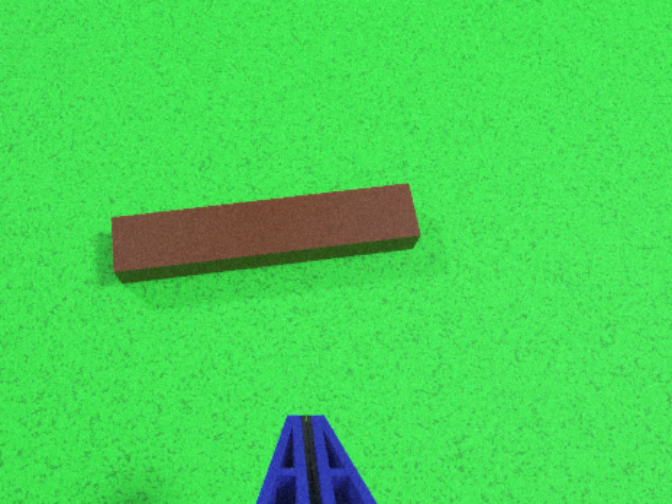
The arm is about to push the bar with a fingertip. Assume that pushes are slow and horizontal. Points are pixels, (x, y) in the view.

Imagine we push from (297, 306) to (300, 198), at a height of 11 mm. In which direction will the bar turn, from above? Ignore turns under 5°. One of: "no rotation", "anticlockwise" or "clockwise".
anticlockwise
